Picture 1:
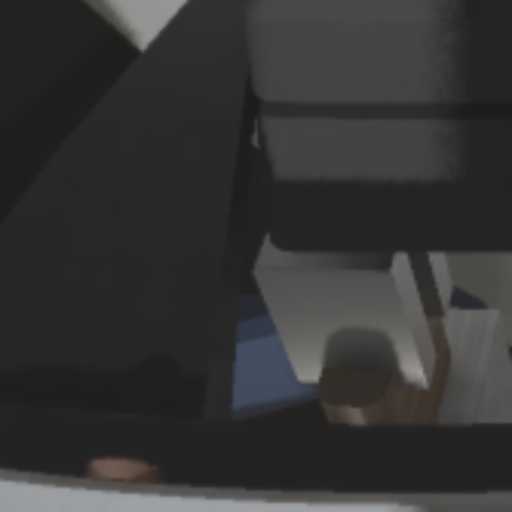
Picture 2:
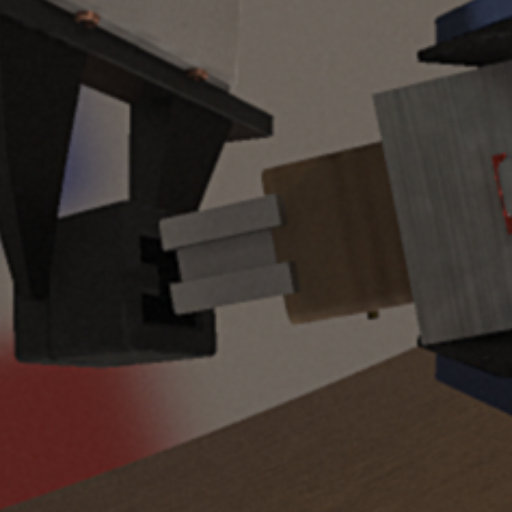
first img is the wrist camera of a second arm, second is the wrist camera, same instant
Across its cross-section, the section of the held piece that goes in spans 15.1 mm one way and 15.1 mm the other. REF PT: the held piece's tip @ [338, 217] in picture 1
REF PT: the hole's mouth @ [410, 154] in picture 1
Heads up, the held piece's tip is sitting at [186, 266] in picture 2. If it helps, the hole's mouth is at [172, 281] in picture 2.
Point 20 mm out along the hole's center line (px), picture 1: [410, 275]
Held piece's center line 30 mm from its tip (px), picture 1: [393, 382]
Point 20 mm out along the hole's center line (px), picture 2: [265, 264]
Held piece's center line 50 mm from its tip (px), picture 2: [486, 202]
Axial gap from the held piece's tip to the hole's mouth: 9 mm
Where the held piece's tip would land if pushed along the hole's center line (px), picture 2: [144, 274]
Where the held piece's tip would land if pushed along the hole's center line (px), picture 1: [334, 156]

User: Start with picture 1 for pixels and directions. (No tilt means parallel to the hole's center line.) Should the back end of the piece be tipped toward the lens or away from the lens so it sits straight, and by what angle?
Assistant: Away from the lens, 4°

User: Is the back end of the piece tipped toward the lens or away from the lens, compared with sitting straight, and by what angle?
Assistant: Toward the lens, 4°

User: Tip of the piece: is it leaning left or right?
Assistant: Left.

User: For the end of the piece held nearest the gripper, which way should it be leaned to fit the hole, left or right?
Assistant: left

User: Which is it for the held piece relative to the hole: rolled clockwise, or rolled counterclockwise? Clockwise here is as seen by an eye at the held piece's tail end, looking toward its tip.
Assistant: Counterclockwise

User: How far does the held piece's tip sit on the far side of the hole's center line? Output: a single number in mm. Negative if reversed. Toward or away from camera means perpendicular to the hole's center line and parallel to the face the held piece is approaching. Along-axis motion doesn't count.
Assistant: 0
